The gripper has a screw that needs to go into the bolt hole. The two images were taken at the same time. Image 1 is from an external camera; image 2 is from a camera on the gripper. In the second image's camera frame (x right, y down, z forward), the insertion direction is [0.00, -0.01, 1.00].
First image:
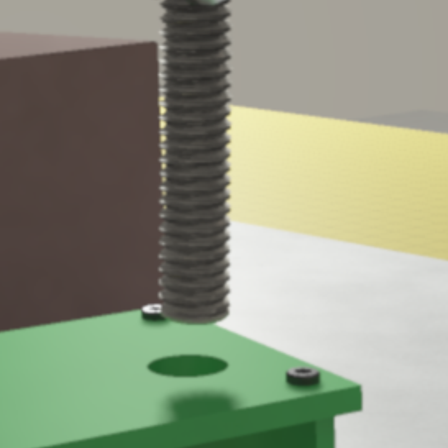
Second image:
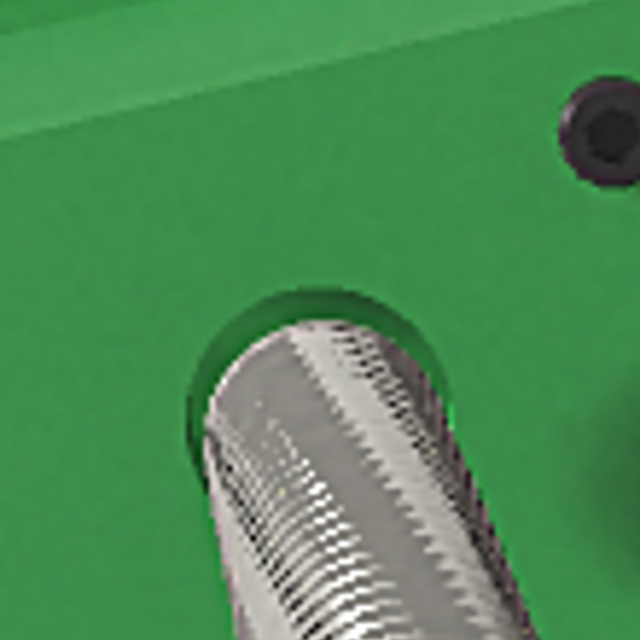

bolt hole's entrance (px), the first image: [187, 365]
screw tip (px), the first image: [194, 314]
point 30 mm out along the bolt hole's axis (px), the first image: [180, 152]
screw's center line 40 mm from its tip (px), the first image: [196, 28]
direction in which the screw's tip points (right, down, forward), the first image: [0.01, 0.98, 0.18]
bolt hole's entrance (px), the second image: [319, 421]
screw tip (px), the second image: [322, 437]
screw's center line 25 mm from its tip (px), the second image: [376, 614]
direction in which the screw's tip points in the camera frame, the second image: [-0.08, 0.00, 1.00]
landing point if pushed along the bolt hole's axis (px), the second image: [323, 391]
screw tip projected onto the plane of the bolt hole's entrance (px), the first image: [196, 365]
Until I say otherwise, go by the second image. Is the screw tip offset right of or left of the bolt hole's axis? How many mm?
right, 0.2 mm
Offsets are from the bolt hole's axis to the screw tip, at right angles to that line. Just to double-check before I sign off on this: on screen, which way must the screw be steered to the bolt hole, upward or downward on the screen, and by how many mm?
Downward, 1.2 mm
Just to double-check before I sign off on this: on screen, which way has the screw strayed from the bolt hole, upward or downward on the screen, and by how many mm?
Upward, 1.2 mm
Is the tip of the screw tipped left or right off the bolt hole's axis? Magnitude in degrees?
left, 5°
